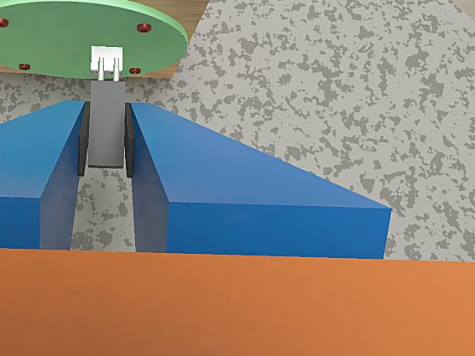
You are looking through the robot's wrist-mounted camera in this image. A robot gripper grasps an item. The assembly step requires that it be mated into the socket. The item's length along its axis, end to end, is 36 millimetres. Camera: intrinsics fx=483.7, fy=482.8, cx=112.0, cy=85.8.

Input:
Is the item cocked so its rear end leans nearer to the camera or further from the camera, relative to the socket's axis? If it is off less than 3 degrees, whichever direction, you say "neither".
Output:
neither
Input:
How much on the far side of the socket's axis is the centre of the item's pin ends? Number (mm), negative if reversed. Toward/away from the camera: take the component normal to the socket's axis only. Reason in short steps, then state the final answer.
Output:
Tip at [109, 58], socket at [106, 73]
Gap along the axis ≈ 1.2 mm
Pushed straight in, it lands at [109, 54]
Its miss has a component of 18.6 px nearer to the camera
Scale that way ≈ 0.85 px/mm
Offset = 18.6 / 0.85 = 21.9 mm
=> -21.9
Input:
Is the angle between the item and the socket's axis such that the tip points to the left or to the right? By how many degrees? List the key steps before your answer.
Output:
Tip at [109, 58]
30 mm back along its center line: [106, 147]
If it were straight, that would be at [105, 147]
The difference has a component of 0.4 px to the right
At about 3.14 px/mm, that's 0.4 / 3.14 = 0.1 mm
Its rear end leans asin(0.1 / 30) = 0° that way
=> 0 degrees
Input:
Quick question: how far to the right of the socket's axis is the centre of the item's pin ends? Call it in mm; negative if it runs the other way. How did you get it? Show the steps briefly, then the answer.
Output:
Tip at [109, 58], socket at [106, 73]
Gap along the axis ≈ 1.2 mm
Pushed straight in, it lands at [109, 54]
Its miss has a component of 2.1 px to the right
Scale that way ≈ 2.8 px/mm
Offset = 2.1 / 2.8 = 0.8 mm
=> 0.8
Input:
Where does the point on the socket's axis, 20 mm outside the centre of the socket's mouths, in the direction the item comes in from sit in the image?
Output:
[104, 125]
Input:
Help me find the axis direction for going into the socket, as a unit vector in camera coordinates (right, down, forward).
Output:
[0.03, -0.96, 0.26]
